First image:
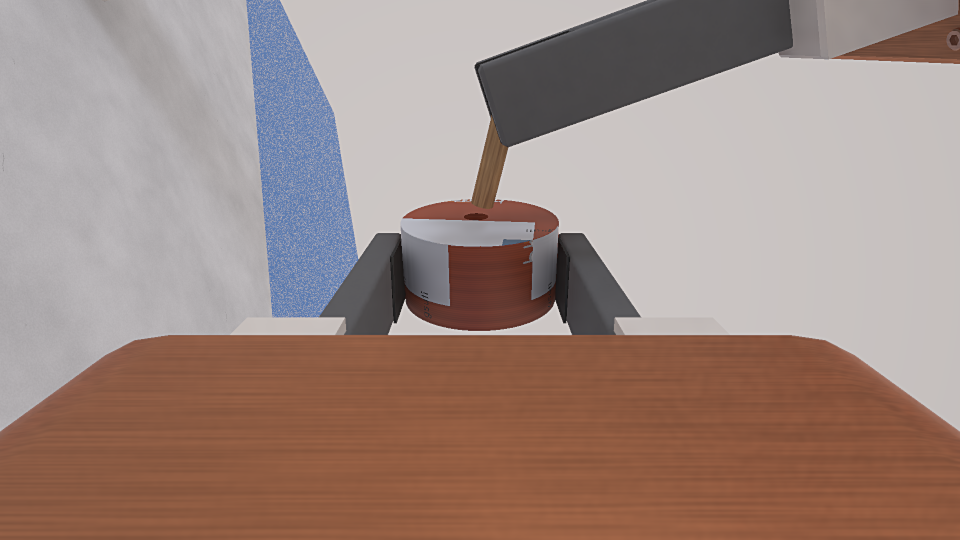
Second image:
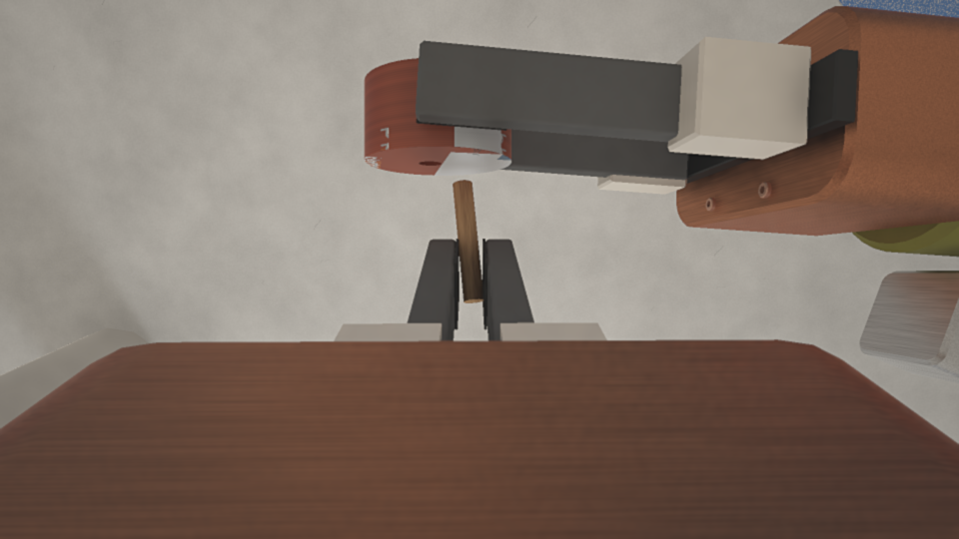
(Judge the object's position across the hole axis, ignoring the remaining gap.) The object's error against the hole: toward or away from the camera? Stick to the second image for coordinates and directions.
Toward
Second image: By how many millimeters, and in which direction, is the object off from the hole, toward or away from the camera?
1.7 mm toward the camera
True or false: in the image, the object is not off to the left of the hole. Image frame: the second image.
True
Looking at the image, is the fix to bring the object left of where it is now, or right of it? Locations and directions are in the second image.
The fix is to bring it left.
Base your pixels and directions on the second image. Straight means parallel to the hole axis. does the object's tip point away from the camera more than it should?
yes
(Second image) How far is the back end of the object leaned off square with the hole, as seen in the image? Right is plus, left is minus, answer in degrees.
5°
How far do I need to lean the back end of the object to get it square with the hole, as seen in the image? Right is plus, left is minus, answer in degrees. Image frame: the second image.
-5°
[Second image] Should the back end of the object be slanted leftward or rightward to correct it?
It should be slanted leftward.
